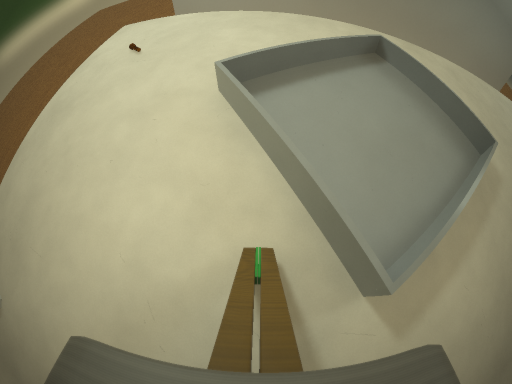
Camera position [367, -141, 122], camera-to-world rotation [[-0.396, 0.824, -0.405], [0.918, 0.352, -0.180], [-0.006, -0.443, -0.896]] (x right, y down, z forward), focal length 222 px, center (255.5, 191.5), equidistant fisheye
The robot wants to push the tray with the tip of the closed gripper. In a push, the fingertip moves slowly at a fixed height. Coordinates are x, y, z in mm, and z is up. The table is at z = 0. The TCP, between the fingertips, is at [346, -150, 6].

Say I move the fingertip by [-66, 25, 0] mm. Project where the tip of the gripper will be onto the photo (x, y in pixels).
[334, 169]

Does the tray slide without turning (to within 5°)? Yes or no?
Yes
